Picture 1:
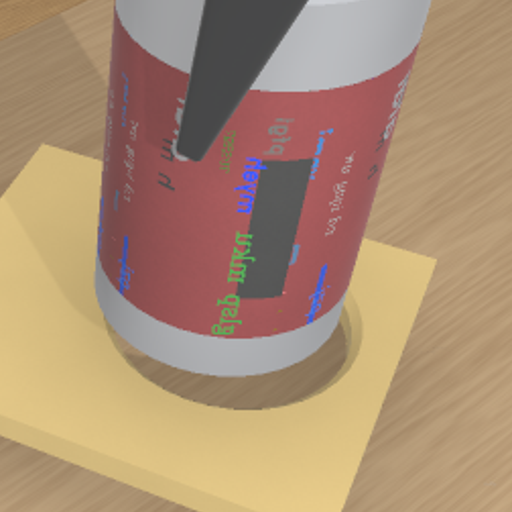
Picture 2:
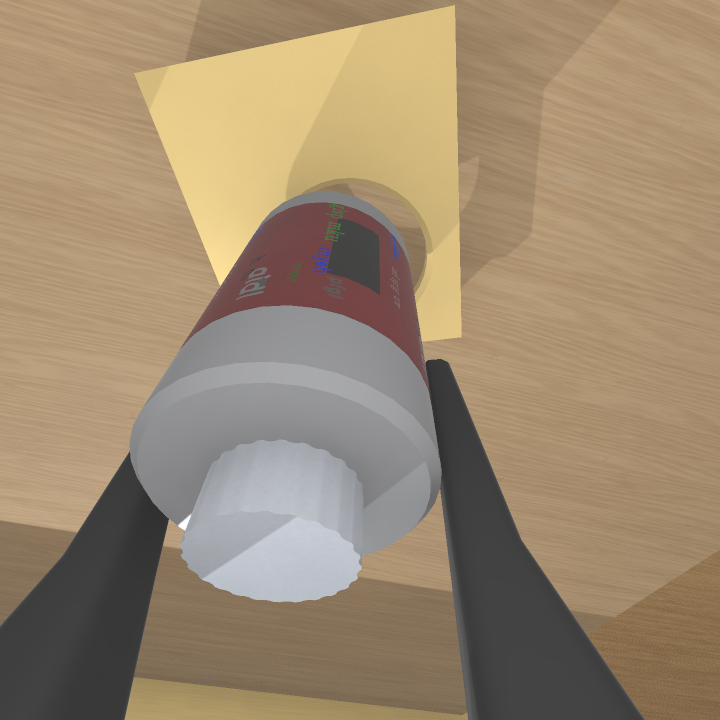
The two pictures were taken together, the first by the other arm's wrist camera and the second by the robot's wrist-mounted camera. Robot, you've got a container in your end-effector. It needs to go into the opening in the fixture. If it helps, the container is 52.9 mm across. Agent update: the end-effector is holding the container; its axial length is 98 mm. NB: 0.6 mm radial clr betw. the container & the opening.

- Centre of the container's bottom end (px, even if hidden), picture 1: [215, 292]
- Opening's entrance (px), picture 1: [231, 312]
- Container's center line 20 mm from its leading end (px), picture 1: [228, 221]
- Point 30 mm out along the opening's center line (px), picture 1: [251, 209]
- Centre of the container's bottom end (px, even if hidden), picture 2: [330, 271]
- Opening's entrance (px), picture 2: [351, 263]
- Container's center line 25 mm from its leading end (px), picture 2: [322, 309]
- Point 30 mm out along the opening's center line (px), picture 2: [346, 305]
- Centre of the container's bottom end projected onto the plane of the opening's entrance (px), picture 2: [332, 258]
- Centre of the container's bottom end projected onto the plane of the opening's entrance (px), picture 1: [209, 326]
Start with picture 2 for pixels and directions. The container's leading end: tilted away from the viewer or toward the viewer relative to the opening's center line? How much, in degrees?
0°
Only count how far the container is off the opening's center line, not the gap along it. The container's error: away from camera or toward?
Toward the camera.
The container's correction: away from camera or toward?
Away from the camera.
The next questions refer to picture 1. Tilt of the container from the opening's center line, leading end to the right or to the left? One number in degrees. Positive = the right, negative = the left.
0
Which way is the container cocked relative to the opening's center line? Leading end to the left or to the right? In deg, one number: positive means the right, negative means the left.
0
